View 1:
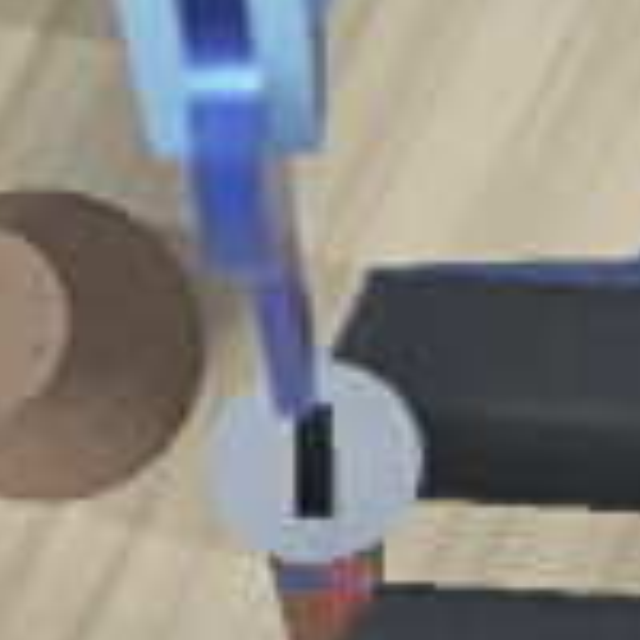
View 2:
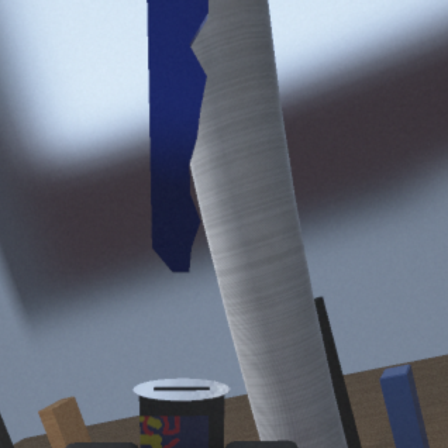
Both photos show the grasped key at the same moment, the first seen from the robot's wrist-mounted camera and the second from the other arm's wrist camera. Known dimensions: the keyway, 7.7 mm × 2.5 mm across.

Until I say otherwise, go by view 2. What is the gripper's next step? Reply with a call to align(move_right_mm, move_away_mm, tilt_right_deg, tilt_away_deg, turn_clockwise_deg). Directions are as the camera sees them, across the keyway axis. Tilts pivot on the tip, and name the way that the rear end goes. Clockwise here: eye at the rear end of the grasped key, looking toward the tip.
align(0.0, 0.0, 0, 0, 0)
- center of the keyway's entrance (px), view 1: (314, 460)
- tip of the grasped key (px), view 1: (298, 374)
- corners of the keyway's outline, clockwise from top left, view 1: (294, 403), (334, 402), (334, 519), (294, 520)
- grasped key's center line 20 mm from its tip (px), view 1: (274, 240)
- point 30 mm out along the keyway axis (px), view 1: (281, 281)
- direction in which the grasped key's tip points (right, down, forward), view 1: [0.04, 0.18, 0.98]
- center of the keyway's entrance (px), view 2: (181, 388)
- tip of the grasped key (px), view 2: (180, 271)
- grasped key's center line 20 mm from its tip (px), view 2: (179, 103)
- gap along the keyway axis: 16 mm
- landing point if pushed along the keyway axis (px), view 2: (181, 388)
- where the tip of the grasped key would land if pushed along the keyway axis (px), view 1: (314, 460)
